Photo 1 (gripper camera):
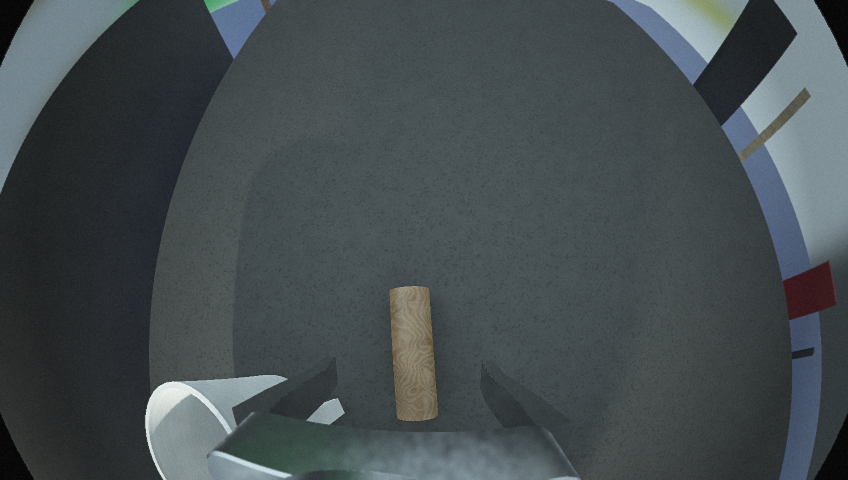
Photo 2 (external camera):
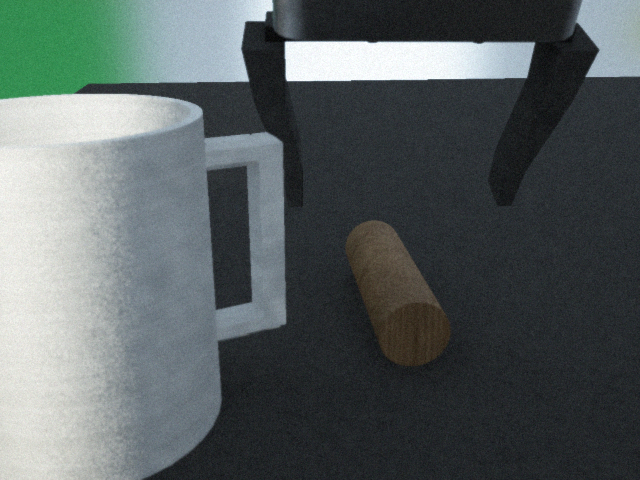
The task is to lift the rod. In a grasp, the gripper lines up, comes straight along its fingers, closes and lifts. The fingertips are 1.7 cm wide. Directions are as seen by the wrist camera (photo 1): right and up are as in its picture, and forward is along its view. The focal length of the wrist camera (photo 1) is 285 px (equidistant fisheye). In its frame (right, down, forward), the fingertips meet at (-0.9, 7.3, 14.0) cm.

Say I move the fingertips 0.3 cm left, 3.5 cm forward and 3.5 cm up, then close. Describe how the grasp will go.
The fingers miss it, and close on air.

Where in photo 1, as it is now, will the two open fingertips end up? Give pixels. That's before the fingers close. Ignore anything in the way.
(344, 297) and (468, 299)

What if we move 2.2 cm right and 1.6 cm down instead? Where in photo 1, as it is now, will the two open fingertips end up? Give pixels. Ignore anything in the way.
(376, 398) and (516, 395)

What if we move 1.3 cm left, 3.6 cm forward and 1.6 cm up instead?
(332, 325) and (452, 329)

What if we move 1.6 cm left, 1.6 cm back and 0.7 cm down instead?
(301, 392) and (454, 403)

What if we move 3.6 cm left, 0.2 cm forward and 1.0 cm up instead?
(278, 346) and (413, 357)

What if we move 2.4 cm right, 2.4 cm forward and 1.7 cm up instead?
(383, 332) and (512, 331)

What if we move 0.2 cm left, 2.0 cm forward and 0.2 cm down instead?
(342, 360) and (471, 363)

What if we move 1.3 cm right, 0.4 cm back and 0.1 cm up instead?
(357, 374) and (505, 374)

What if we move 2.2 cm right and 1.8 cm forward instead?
(379, 361) and (509, 359)
